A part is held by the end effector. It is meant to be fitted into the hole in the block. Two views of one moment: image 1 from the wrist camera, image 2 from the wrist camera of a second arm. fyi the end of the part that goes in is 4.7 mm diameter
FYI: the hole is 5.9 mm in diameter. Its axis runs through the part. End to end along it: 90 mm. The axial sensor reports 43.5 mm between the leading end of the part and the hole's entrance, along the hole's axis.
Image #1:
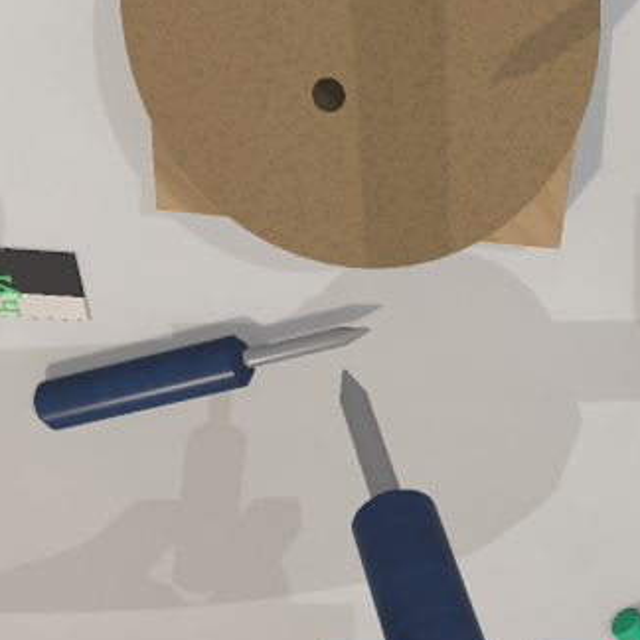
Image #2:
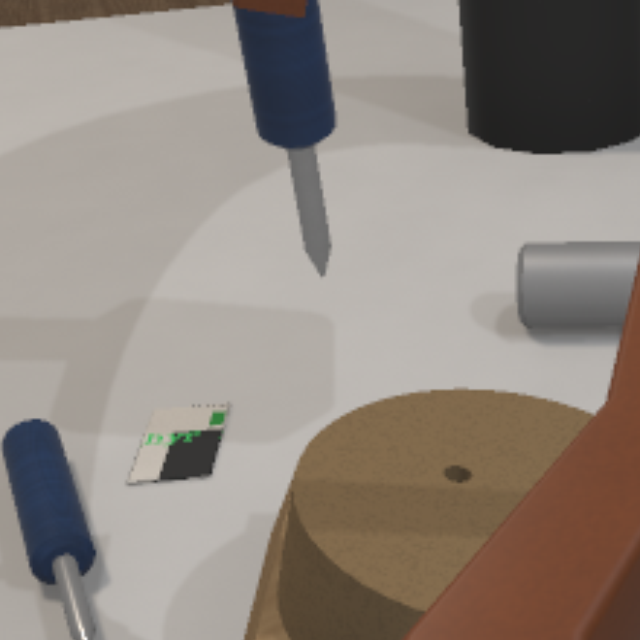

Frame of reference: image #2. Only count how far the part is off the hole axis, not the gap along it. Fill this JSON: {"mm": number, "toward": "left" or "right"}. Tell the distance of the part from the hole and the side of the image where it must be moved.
{"mm": 31.1, "toward": "right"}

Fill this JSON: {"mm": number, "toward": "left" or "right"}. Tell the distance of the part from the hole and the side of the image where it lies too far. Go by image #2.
{"mm": 31.1, "toward": "left"}

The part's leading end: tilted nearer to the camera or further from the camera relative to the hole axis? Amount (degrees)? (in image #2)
17° further

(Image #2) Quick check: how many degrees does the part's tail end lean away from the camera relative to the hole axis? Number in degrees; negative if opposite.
-17

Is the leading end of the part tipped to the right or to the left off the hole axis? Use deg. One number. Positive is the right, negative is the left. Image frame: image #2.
12

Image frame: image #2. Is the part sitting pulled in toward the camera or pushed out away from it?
Pulled in toward the camera, 7.3 mm.

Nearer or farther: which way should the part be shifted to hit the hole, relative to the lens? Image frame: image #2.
Farther
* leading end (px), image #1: (344, 370)
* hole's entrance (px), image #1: (328, 95)
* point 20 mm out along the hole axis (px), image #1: (318, 128)
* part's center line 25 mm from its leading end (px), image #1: (379, 475)
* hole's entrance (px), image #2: (457, 474)
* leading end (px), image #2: (322, 275)
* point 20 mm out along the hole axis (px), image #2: (474, 389)
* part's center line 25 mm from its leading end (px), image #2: (304, 169)
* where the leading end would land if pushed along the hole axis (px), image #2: (293, 475)
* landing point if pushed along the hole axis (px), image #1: (360, 268)

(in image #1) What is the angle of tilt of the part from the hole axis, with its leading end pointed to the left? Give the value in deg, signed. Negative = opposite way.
19
